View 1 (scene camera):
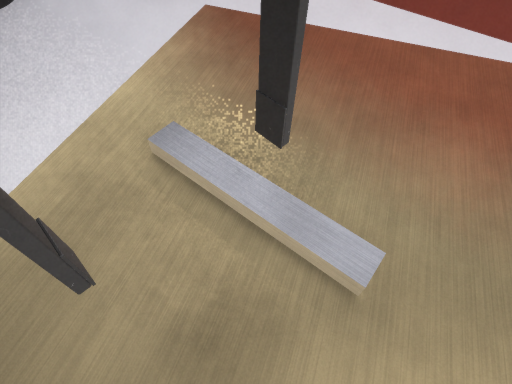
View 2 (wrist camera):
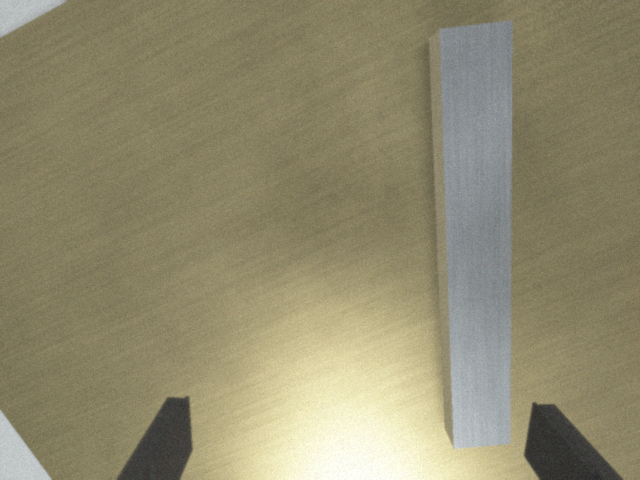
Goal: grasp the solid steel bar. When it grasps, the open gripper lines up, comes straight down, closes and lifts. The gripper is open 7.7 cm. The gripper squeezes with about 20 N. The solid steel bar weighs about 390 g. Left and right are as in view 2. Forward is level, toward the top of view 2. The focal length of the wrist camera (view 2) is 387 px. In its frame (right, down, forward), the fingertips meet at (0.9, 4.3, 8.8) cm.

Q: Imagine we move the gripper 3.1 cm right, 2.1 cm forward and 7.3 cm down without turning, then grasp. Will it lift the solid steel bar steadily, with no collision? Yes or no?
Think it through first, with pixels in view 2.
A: Open fingertips: (324, 251) and (516, 254)
Their height above the table: 0.4 cm
Way in: clear.
The fingers overlap it by 0.9 cm from their tips.
Width at the pads: 2.3 cm
Once gripped, the pads press on it head-on.
Weight: about 390 g
Center of mass: (472, 257), 0.1 cm horizontally from the middle of where it's gripped
The pads can hold that.
Answer: Yes

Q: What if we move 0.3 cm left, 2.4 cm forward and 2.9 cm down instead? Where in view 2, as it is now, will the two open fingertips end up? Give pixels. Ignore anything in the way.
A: (206, 281) and (473, 286)

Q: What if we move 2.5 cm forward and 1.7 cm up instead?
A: (148, 362) and (595, 370)

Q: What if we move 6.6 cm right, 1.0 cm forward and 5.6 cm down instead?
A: (421, 292) and (632, 296)

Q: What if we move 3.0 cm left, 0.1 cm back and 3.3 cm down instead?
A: (130, 352) and (376, 357)

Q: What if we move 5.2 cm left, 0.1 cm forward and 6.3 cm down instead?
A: (109, 308) and (307, 311)

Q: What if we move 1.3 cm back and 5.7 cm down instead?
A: (243, 348) and (445, 351)
